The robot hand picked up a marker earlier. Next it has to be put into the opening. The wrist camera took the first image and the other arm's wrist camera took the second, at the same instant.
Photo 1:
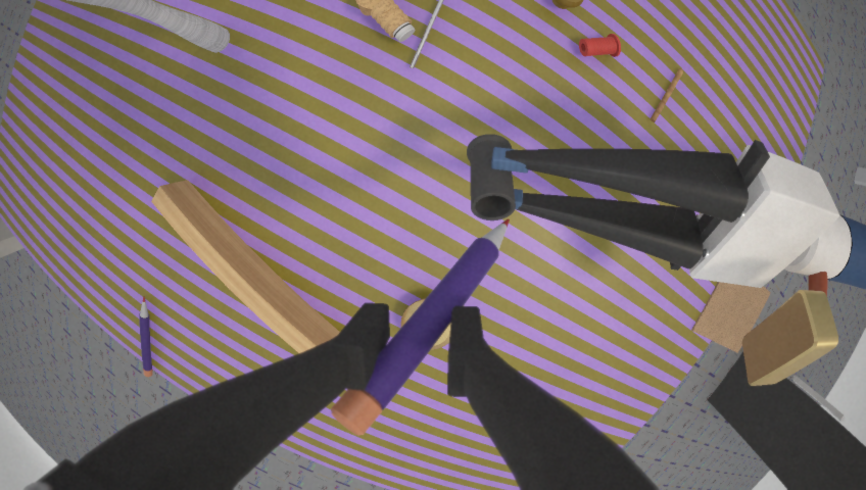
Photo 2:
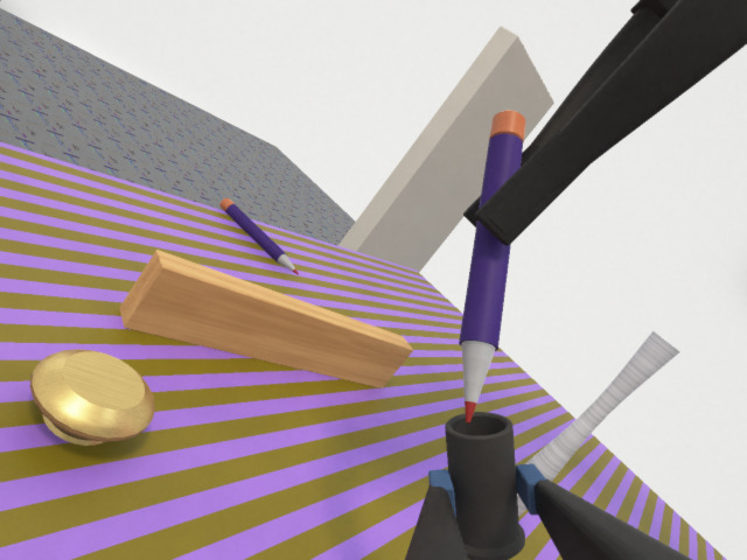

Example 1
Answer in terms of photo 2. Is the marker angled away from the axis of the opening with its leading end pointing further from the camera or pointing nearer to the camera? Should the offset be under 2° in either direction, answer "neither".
nearer
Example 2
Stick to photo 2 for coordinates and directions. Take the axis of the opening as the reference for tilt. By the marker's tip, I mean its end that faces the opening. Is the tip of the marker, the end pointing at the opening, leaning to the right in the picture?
No
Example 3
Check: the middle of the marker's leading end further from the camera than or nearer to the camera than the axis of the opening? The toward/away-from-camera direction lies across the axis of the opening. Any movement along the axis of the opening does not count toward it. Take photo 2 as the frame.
nearer
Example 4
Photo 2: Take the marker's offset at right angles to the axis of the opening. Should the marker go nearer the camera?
No
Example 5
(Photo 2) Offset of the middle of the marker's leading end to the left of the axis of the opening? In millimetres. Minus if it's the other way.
2.8
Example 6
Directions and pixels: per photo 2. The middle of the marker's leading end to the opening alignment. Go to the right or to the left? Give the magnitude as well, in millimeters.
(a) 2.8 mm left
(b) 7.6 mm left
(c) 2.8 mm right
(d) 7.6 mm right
c
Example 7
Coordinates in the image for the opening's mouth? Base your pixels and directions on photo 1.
(493, 208)
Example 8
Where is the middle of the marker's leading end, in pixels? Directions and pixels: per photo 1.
(508, 219)
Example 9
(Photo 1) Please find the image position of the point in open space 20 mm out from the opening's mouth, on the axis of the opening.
(495, 248)
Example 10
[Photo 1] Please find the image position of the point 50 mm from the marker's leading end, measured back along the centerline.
(447, 299)
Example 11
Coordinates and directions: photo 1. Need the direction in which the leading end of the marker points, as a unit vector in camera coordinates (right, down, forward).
[0.54, -0.57, 0.62]
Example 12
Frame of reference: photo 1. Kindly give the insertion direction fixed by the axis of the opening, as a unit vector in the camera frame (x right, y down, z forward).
[0.06, -0.85, 0.53]
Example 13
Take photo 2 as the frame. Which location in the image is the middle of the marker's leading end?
(468, 422)
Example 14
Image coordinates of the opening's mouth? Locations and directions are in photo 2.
(478, 423)
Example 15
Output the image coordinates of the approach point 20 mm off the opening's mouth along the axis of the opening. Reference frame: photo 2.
(473, 355)
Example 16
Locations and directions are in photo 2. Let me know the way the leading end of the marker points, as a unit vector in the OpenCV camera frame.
[-0.20, 0.91, -0.36]
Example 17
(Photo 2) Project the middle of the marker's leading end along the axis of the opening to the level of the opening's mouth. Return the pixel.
(468, 434)
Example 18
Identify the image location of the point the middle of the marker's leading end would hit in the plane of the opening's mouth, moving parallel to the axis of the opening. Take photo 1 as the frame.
(507, 213)
